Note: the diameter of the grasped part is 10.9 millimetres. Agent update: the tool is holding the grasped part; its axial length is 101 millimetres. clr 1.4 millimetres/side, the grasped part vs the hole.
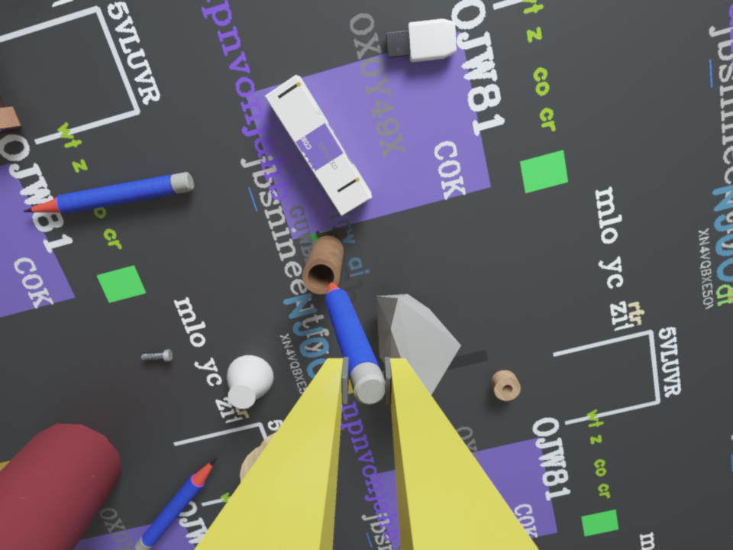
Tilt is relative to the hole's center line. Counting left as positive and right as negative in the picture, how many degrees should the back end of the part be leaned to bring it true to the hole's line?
11°
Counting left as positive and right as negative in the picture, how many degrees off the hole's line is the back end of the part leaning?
-11°
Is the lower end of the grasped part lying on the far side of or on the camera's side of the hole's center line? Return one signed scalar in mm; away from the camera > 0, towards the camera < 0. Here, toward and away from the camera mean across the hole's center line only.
-1.9
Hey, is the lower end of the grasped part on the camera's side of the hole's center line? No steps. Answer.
Yes
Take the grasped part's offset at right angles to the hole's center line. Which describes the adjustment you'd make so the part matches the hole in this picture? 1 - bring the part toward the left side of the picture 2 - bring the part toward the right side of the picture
1
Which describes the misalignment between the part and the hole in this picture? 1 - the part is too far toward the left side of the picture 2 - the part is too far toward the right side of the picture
2
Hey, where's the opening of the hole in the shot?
[321, 276]
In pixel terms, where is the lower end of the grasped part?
[330, 281]
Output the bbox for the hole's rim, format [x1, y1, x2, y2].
[307, 264, 334, 289]
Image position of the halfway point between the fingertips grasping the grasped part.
[366, 369]
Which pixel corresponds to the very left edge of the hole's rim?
[308, 273]
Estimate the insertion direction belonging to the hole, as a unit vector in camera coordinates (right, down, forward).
[0.00, -0.32, 0.95]
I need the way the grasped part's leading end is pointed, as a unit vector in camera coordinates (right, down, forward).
[-0.20, -0.34, 0.92]
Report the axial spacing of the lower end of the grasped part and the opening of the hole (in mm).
9.9
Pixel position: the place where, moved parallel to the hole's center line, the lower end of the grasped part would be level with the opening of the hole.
[331, 275]
